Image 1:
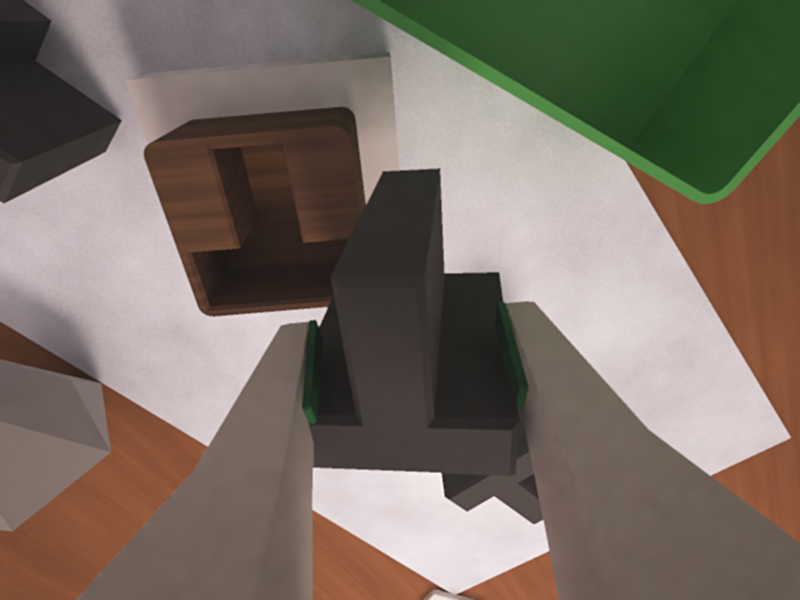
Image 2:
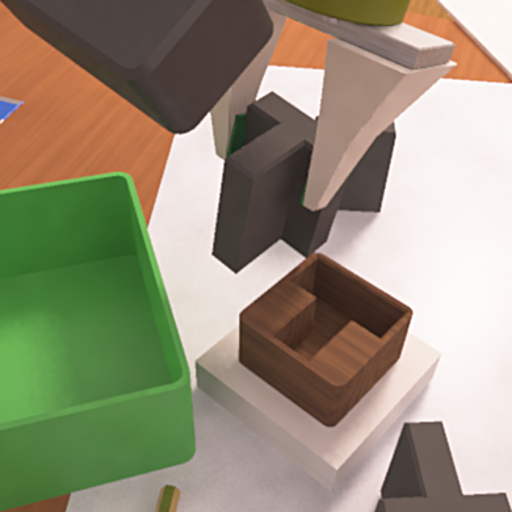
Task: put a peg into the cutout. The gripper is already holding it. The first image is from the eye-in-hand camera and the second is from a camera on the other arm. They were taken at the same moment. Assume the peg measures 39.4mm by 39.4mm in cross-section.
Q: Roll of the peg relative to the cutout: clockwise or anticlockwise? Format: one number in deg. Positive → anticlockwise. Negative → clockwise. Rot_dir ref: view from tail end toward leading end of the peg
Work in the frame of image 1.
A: 1
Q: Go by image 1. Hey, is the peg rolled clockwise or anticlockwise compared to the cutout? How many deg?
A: anticlockwise, 1°
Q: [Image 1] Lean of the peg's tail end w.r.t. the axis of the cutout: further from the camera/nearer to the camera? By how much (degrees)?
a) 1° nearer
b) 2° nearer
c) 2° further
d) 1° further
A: c
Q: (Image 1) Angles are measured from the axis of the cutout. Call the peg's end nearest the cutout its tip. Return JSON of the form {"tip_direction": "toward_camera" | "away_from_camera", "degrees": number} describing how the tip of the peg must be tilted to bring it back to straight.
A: {"tip_direction": "away_from_camera", "degrees": 2}
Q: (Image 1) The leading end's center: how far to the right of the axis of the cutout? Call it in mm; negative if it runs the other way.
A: 37.8
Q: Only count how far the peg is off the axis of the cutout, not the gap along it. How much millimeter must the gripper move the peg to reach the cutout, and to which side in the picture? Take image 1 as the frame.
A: 37.8 mm to the left
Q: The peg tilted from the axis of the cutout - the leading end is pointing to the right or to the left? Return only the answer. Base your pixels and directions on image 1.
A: right
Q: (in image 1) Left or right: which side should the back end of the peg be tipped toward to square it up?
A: Right
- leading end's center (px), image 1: (417, 248)
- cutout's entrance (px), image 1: (267, 231)
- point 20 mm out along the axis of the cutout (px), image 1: (249, 267)
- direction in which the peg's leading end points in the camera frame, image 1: [0.12, -0.53, 0.84]
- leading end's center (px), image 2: (257, 240)
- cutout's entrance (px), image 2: (327, 313)
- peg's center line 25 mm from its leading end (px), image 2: (266, 195)
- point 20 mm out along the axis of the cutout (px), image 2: (332, 276)
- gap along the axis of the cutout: 11.0 mm
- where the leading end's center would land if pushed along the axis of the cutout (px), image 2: (256, 260)
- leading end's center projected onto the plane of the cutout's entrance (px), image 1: (414, 230)
